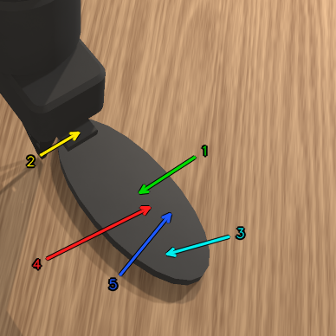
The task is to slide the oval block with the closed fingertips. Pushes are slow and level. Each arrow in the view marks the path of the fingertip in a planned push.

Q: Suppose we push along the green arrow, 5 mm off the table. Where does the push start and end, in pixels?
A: From (194, 157) to (140, 192)

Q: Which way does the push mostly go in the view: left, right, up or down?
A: left

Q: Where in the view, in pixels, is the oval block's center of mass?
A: (130, 198)

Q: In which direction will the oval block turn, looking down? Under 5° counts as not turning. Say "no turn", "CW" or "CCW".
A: no turn
